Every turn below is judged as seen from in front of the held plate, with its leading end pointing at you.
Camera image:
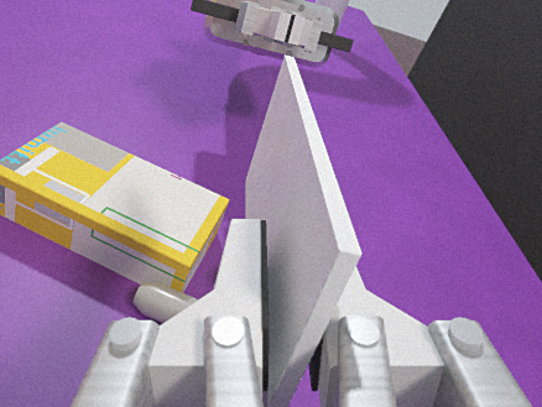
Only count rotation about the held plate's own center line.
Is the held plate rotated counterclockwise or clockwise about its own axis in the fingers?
Counterclockwise
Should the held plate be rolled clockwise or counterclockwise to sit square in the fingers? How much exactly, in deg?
Clockwise, 16°
